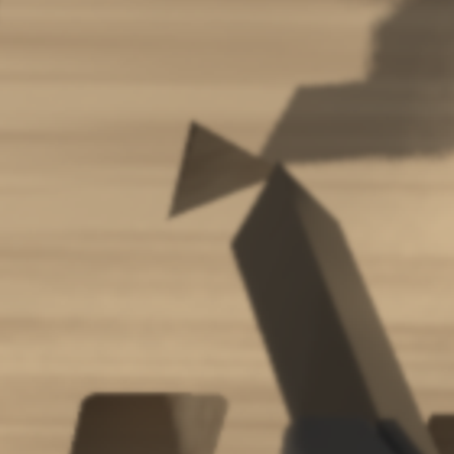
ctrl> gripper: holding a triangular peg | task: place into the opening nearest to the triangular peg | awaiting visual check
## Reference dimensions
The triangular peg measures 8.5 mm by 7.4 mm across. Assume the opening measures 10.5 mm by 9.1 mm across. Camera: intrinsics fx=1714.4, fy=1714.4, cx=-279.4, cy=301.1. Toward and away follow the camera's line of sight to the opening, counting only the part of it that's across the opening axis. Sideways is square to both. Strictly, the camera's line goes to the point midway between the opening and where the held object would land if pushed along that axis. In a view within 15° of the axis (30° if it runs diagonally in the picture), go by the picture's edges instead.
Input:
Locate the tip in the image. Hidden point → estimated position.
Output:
[280, 205]

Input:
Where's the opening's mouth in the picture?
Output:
[215, 171]

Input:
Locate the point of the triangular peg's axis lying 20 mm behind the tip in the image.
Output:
[348, 381]

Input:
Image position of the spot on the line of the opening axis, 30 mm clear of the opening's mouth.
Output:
[304, 426]

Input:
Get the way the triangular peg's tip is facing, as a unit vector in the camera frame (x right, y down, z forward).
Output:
[0.01, -0.66, 0.75]

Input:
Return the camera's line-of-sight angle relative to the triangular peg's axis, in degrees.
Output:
41°

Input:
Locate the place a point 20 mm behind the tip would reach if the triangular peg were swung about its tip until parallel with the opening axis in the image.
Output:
[348, 381]

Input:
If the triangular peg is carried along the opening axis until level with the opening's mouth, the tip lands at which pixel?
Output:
[254, 137]

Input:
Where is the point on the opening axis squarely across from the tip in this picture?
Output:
[238, 239]

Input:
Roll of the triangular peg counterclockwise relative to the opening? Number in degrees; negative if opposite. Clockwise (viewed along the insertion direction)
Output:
-13

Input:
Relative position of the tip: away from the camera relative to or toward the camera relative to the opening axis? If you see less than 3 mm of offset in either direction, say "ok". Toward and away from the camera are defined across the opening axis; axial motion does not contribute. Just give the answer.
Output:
ok

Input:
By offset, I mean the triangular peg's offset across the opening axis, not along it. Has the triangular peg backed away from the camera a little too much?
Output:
No

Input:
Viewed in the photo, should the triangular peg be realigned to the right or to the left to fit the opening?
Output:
Left

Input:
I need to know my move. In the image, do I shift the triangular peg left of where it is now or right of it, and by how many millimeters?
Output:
Left of it, 3.8 mm

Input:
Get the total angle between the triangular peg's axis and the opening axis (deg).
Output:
0°
